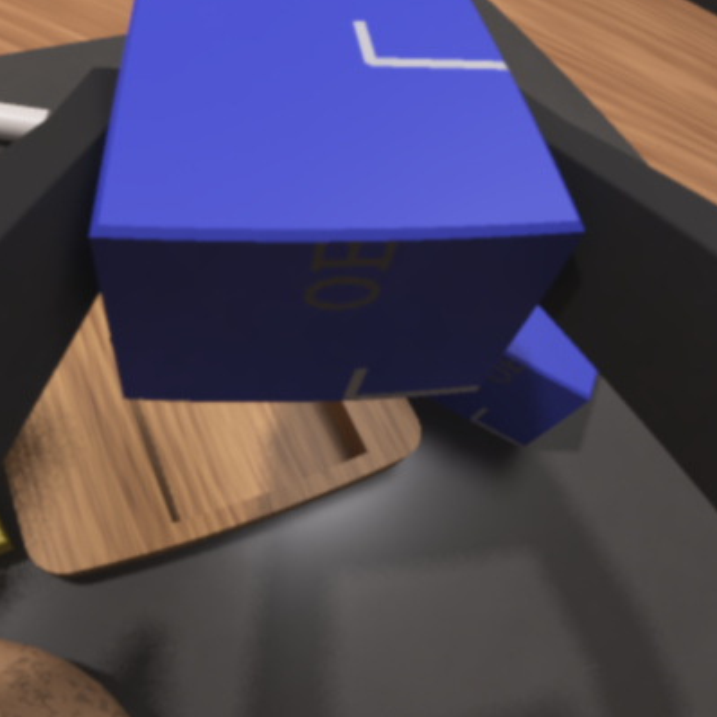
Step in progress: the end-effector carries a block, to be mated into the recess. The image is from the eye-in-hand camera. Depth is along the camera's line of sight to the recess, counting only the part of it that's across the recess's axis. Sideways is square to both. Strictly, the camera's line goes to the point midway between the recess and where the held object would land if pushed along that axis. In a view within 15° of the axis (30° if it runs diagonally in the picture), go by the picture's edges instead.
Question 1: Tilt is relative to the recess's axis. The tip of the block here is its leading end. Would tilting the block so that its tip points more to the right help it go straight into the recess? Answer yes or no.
no

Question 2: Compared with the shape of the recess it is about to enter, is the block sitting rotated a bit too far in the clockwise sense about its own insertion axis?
Yes

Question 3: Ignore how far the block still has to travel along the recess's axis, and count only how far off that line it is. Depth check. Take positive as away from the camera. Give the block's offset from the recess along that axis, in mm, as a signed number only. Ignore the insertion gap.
-8.7
